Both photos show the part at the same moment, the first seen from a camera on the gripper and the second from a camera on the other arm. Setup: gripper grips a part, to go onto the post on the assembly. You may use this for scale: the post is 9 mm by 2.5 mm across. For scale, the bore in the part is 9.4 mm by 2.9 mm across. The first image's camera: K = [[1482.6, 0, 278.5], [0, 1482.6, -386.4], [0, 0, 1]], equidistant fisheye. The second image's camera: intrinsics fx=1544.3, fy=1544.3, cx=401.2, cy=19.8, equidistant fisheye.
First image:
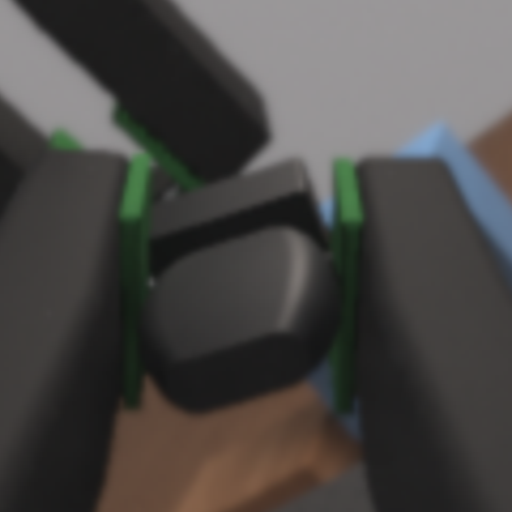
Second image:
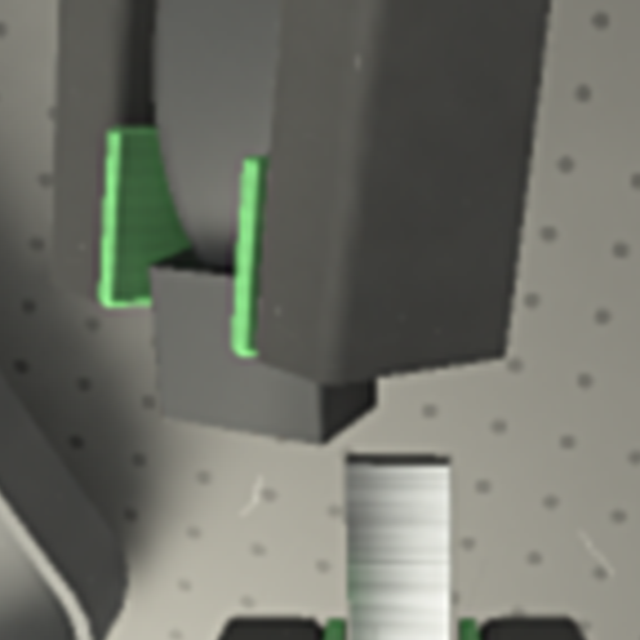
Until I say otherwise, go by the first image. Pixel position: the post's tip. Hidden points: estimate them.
[138, 259]
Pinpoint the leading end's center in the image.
[241, 224]
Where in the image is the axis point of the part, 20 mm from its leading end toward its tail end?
[240, 282]
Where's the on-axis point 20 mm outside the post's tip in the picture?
[112, 317]
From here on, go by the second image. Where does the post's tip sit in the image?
[397, 459]
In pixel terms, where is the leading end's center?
[269, 413]
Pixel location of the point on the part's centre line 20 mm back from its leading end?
[255, 194]
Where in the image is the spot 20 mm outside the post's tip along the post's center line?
[394, 239]
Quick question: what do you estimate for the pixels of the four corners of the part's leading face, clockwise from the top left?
[157, 419], [220, 382], [381, 406], [324, 448]
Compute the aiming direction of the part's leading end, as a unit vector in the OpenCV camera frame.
[0.04, 0.99, 0.12]
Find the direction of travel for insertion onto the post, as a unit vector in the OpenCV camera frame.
[0.01, 0.99, 0.16]
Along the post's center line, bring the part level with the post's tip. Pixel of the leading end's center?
[270, 439]
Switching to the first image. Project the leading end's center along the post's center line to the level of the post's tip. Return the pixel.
[242, 218]
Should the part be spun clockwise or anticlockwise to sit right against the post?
anticlockwise
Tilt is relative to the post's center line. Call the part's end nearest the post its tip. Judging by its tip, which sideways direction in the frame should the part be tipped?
Right
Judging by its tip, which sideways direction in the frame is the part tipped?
Left
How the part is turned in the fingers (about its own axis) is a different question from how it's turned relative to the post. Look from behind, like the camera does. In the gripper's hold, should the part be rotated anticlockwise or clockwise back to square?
It should be rotated clockwise by 20.5 degrees.
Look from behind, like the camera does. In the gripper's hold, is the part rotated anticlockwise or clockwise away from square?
It's rotated anticlockwise by 20.5 degrees.
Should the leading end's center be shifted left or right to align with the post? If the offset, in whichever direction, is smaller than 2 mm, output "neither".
Left
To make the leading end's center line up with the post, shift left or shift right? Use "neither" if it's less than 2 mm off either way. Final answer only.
Left
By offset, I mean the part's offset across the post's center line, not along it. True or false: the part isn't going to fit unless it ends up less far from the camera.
False
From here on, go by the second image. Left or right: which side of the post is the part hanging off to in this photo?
left
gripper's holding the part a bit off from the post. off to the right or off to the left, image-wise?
to the left
